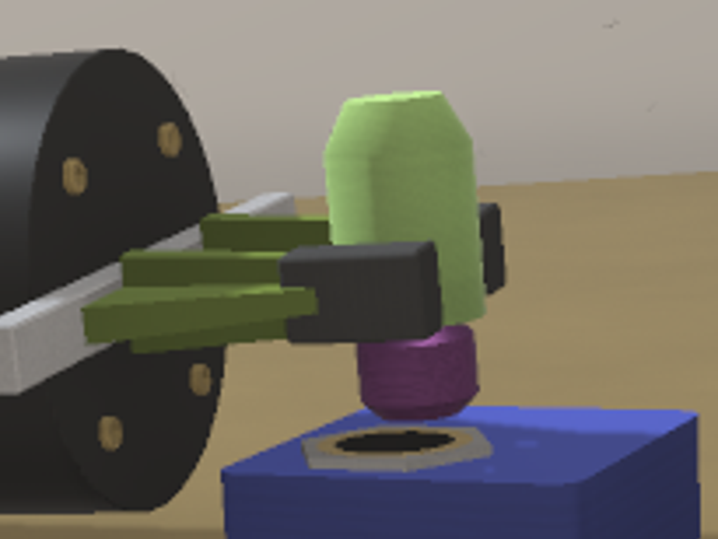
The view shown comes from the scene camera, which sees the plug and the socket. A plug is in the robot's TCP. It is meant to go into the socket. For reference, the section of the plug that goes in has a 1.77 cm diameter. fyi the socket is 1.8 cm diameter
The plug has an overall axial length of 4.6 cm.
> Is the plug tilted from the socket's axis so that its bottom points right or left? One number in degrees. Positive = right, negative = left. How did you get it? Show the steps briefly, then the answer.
Bottom at (421, 413)
30 mm back along its center line: (403, 209)
If it were straight, that would be at (411, 208)
The difference has a component of 8.2 px left
At about 6.91 px/mm, that's 8.2 / 6.91 = 1.2 mm
Its top leans asin(1.2 / 30) = 2° that way, so its bottom points right
=> +2

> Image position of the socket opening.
(394, 442)

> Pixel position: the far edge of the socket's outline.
(394, 431)

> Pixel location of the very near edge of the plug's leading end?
(421, 421)

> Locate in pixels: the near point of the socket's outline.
(394, 453)

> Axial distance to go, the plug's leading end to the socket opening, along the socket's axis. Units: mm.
4.4 mm

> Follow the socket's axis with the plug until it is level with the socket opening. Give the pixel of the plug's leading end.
(422, 442)
